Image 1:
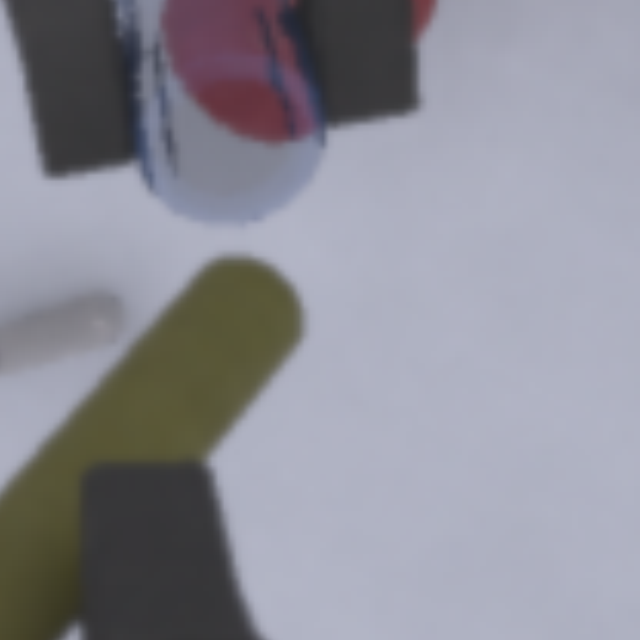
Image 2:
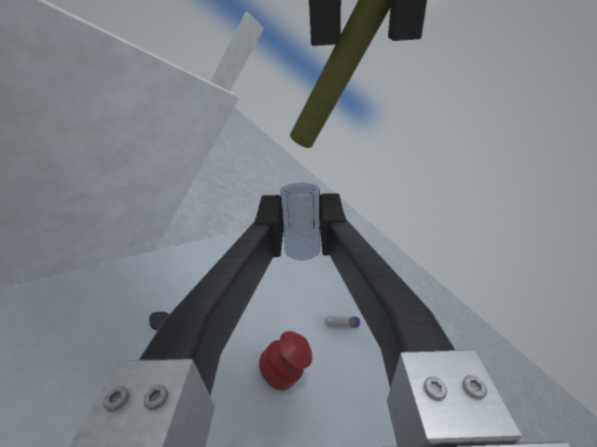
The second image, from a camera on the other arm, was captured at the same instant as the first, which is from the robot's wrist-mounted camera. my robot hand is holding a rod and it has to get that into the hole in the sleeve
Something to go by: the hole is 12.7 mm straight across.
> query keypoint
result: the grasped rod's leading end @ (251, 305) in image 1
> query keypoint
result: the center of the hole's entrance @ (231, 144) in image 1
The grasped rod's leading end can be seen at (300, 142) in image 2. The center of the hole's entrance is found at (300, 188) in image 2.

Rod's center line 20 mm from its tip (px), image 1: (151, 422)
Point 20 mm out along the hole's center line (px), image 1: (253, 254)
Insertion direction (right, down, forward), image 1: [-0.01, -0.69, 0.72]
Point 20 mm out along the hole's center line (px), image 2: (298, 145)
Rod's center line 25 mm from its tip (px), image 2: (328, 89)
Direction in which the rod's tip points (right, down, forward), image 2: [-0.49, 0.75, 0.45]
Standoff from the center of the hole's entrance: 20 mm
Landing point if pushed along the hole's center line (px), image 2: (301, 185)
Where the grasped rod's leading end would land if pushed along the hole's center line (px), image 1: (229, 191)

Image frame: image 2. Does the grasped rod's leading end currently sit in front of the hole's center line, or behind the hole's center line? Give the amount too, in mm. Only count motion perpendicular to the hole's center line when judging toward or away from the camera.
5 mm behind

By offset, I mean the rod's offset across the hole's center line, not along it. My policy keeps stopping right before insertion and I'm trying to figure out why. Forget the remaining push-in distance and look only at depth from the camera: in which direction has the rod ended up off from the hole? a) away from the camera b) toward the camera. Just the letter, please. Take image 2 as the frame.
a

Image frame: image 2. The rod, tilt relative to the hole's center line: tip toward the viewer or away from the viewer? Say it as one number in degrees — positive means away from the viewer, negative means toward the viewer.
6

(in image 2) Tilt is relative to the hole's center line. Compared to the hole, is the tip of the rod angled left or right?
Left.

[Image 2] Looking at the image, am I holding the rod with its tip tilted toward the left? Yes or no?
Yes
